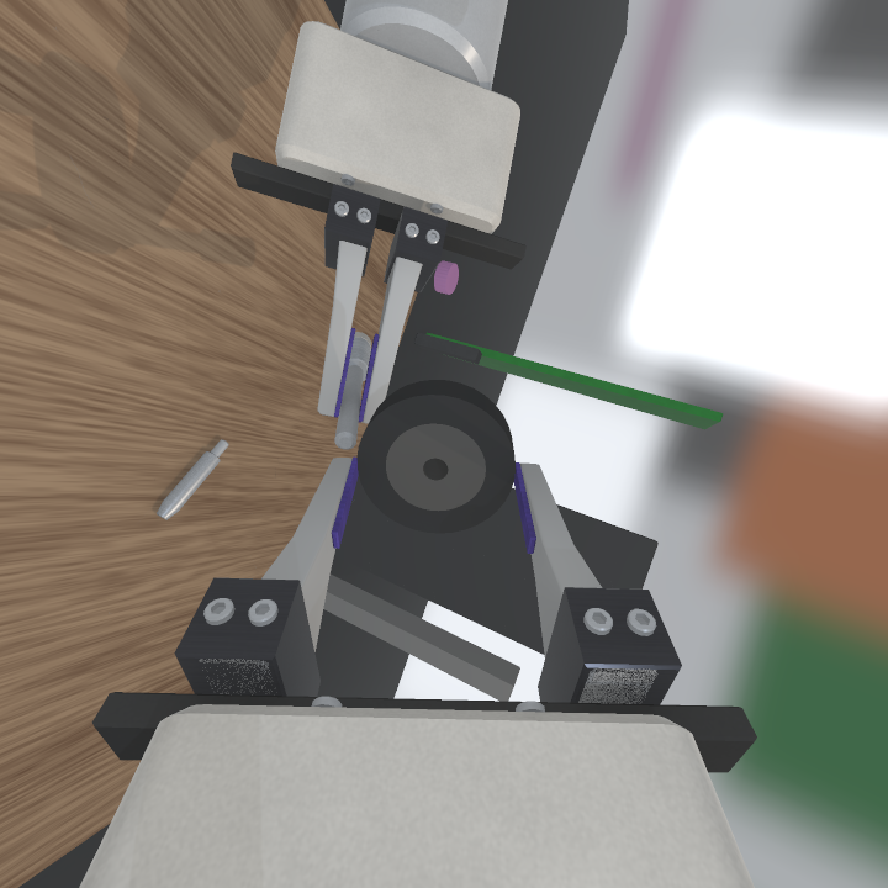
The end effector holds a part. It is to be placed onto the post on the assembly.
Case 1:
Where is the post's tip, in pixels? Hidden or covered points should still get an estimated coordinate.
[345, 443]
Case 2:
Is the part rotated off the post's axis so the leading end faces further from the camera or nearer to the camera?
further
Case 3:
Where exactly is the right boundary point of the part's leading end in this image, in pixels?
[512, 453]
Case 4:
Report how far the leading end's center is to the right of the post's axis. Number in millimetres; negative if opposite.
33.0
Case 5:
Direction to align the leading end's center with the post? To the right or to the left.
left
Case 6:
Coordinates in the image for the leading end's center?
[438, 448]
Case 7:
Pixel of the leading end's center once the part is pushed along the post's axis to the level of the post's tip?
[437, 440]
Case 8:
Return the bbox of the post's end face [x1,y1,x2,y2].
[338, 437, 352, 448]
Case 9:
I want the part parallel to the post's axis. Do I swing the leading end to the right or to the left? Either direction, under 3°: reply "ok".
left
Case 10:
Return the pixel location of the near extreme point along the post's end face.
[344, 437]
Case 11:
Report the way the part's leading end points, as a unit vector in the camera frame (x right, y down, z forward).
[0.07, -0.45, 0.89]
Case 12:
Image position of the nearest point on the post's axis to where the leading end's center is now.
[344, 451]
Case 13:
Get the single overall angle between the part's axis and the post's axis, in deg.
12°
